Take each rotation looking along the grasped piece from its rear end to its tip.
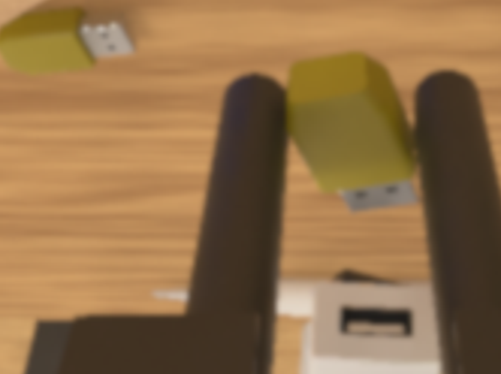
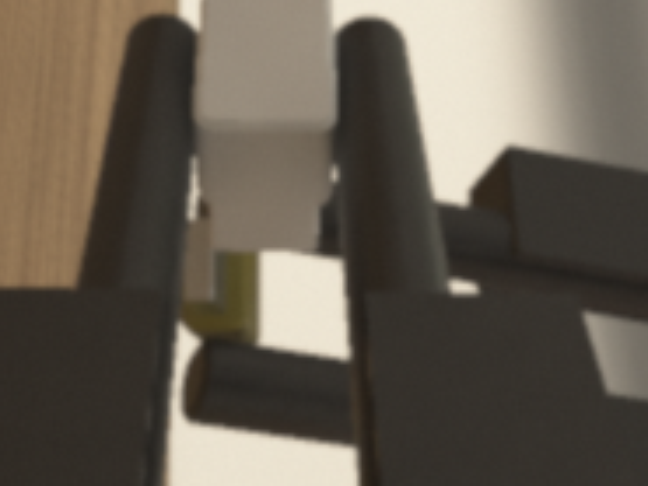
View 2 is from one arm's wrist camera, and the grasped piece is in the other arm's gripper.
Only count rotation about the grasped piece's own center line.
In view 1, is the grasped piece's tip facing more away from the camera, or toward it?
away
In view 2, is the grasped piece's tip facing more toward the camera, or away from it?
toward
